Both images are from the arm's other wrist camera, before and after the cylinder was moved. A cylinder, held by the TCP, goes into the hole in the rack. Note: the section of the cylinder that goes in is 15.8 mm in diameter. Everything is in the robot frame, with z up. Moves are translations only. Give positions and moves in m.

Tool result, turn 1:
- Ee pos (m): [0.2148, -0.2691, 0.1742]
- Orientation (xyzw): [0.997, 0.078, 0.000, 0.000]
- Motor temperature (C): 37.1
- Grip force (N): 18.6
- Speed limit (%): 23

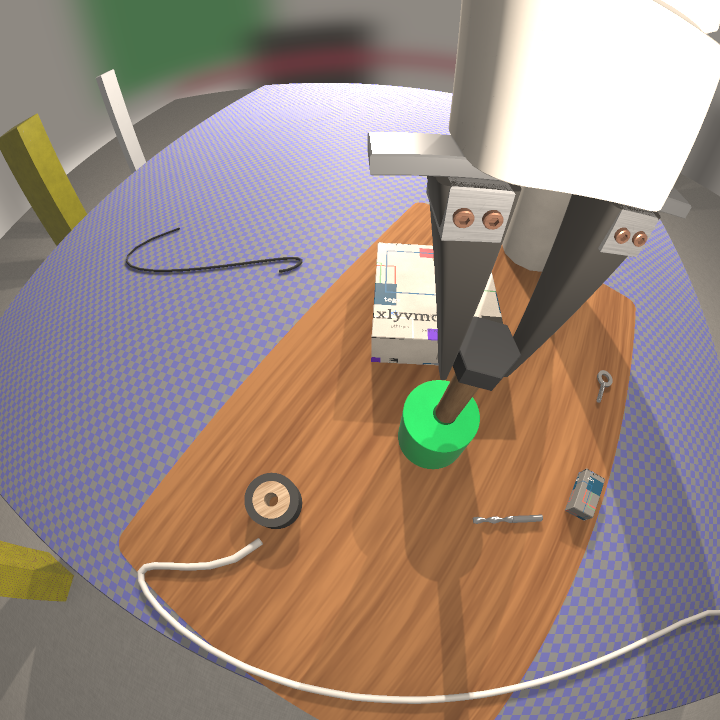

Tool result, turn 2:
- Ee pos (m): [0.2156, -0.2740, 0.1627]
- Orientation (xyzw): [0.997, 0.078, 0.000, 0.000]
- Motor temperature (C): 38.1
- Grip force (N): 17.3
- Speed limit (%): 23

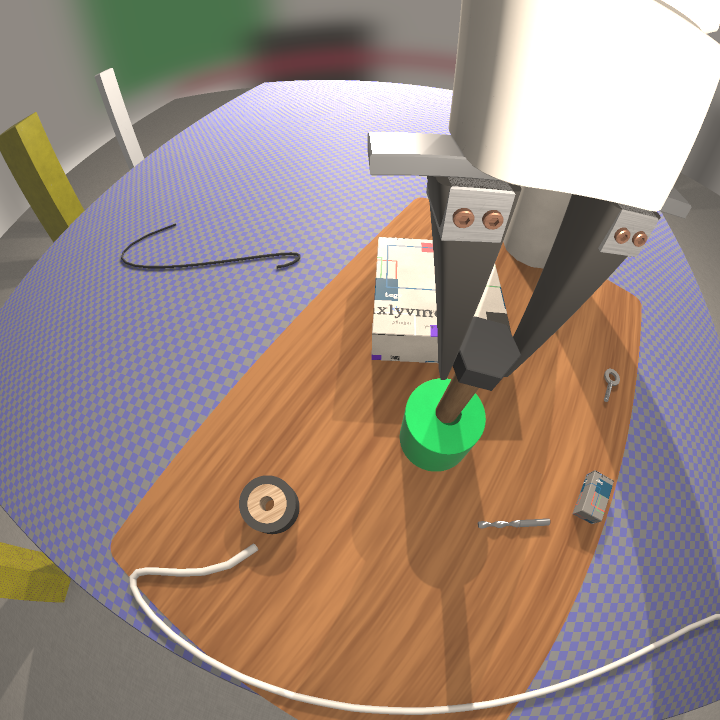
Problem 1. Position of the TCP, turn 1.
[0.2148, -0.2691, 0.1742]
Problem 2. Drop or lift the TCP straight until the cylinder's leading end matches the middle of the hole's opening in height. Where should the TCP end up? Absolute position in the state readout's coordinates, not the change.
[0.2156, -0.2740, 0.1618]
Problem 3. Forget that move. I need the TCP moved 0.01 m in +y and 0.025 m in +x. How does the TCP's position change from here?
[0.0250, 0.0100, 0.0000]
